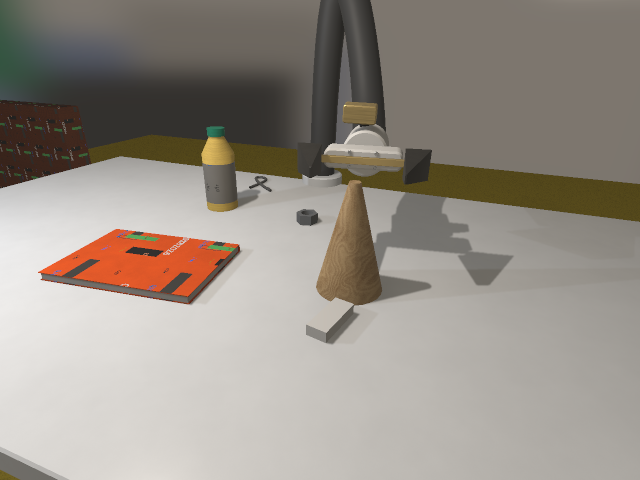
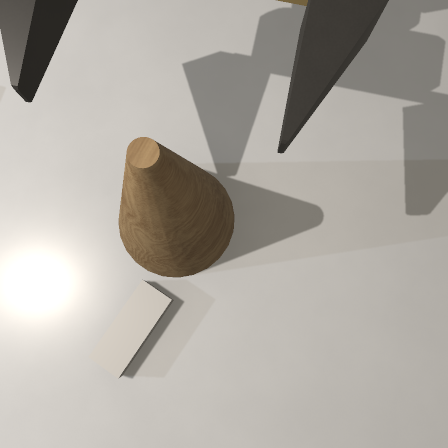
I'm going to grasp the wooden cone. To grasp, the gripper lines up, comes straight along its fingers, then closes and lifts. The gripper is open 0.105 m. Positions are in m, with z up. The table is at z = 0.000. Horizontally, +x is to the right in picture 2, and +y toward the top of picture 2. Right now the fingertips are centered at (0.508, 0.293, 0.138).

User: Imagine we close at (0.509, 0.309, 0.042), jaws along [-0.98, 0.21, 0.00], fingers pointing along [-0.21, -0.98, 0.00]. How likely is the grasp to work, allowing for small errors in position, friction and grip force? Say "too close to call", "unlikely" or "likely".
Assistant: unlikely
